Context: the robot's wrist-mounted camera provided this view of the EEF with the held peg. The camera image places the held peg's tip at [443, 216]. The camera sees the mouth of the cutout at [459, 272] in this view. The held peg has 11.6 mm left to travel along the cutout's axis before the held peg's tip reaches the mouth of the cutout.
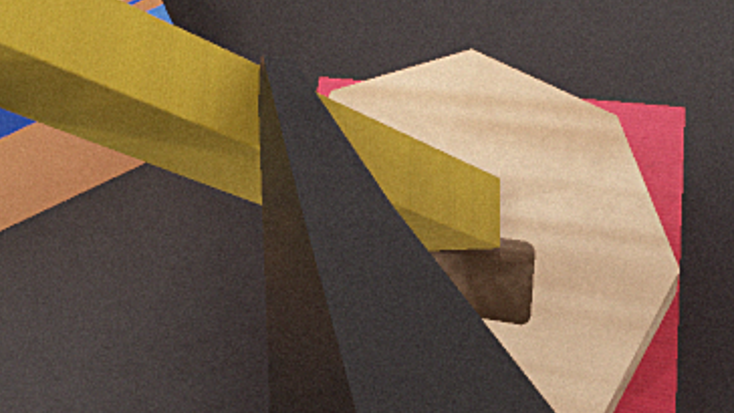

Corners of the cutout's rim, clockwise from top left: [394, 223], [536, 242], [530, 326], [385, 302]
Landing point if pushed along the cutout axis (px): [454, 231]

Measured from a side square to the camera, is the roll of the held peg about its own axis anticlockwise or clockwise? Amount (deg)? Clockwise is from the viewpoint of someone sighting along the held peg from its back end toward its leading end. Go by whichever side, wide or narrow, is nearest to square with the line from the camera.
23° anticlockwise

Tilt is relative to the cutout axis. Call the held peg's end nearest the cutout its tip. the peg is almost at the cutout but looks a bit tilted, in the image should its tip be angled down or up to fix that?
its tip should be angled up.

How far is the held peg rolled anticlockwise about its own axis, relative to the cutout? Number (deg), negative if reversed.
6

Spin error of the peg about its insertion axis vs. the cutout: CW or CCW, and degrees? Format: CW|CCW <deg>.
CCW 6

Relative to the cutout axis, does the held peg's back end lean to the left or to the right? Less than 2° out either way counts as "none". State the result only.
Left

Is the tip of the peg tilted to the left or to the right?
The tip is tilted to the right.

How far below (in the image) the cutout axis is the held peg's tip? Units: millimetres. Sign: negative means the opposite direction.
-5.9

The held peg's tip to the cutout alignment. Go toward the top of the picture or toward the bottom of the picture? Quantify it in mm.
5.9 mm down
